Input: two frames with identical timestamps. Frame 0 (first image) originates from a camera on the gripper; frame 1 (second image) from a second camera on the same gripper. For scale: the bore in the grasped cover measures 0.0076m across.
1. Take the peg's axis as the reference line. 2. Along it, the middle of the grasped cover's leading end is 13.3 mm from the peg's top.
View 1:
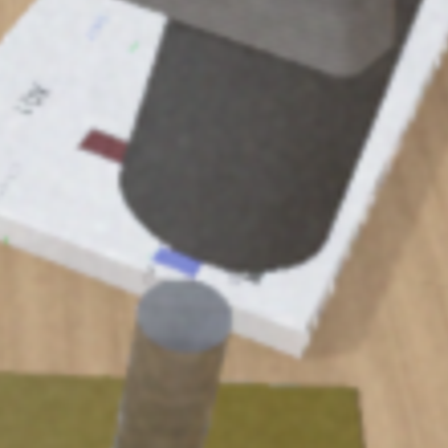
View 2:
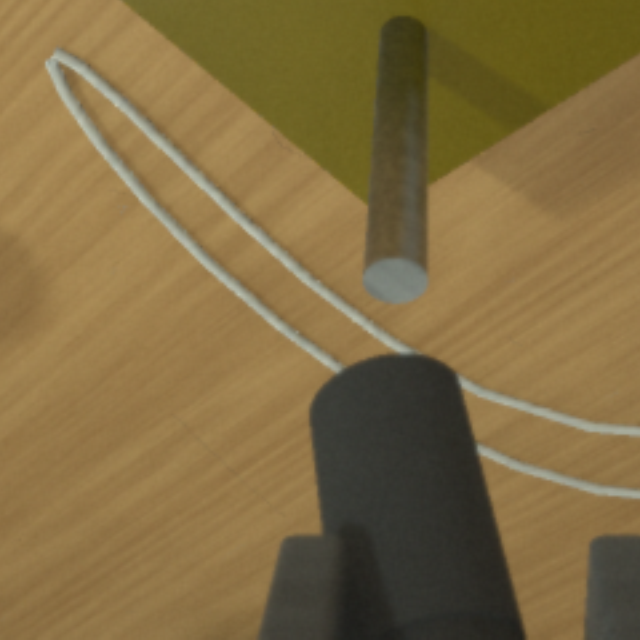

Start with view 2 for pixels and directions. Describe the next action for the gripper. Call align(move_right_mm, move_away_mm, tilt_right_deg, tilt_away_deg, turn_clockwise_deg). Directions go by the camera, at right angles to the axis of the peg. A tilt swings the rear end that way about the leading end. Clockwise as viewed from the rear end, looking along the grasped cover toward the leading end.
align(0.5, -1.7, -11, 0, 0)
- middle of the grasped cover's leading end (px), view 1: x=225, y=202
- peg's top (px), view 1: x=185, y=314
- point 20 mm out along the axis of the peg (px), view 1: x=225, y=113
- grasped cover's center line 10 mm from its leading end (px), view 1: x=268, y=81
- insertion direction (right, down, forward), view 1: [-0.21, 0.76, 0.61]
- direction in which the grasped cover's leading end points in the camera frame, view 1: [-0.32, 0.83, 0.46]
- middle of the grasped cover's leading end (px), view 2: x=385, y=401
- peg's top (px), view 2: x=395, y=281
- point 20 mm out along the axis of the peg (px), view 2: x=389, y=454
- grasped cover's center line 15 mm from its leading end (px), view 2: x=414, y=557
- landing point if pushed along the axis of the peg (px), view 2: x=389, y=292
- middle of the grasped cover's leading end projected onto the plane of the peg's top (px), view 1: x=198, y=331
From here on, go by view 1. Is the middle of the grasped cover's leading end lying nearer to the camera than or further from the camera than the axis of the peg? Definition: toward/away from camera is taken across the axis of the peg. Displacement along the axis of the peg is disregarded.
nearer
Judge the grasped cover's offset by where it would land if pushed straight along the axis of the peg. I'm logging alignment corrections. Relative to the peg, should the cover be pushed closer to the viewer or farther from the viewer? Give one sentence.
It should be pushed farther from the viewer.
